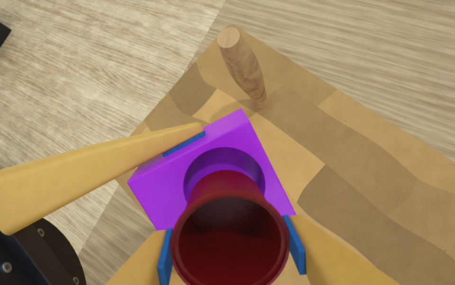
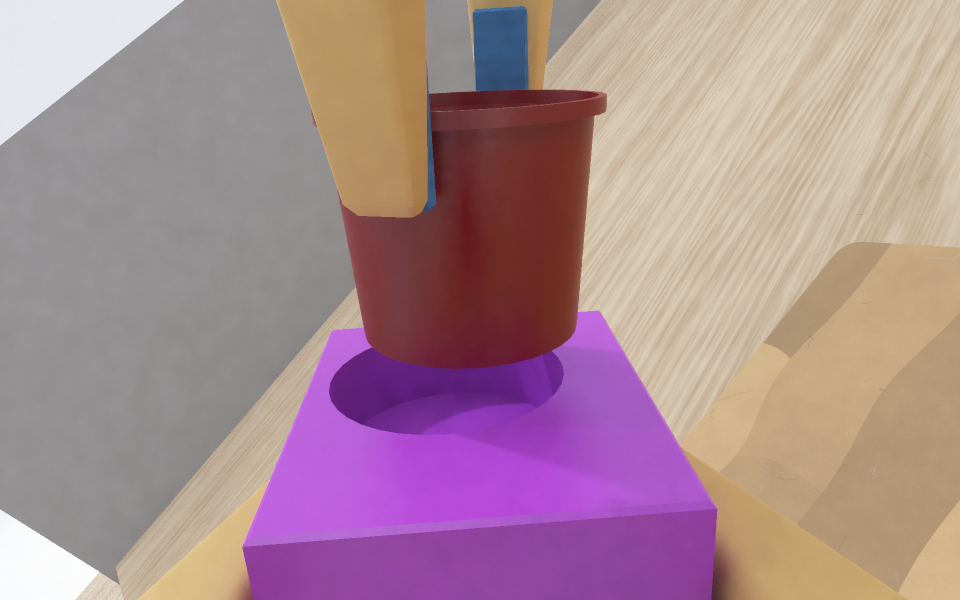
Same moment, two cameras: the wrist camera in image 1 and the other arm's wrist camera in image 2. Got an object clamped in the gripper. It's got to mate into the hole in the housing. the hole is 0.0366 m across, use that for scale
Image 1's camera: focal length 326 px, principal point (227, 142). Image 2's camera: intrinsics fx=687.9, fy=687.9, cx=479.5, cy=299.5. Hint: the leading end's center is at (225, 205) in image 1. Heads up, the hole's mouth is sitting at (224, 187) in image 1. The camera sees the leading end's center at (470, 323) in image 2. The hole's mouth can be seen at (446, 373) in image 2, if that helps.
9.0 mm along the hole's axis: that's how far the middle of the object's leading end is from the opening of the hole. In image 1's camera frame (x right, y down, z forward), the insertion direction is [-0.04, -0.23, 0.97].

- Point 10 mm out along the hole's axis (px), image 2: (441, 314)
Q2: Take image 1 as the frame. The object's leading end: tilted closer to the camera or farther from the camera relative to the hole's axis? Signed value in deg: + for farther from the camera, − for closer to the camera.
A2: -1
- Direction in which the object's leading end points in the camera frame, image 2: [0.04, 0.94, 0.34]
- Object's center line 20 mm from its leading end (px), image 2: (464, 191)
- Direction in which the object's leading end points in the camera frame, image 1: [-0.05, -0.24, 0.97]
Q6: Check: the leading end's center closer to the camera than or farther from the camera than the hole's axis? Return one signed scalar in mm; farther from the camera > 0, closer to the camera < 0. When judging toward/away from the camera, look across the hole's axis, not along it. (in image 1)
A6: 5
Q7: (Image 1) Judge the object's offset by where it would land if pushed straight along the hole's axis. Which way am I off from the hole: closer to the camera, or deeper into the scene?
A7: Deeper into the scene.
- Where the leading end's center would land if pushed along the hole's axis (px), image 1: (225, 197)
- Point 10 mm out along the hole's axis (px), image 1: (225, 195)
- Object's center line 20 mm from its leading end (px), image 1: (228, 229)
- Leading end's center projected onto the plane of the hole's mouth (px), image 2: (474, 376)
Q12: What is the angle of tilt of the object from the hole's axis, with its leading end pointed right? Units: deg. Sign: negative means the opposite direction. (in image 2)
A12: -1
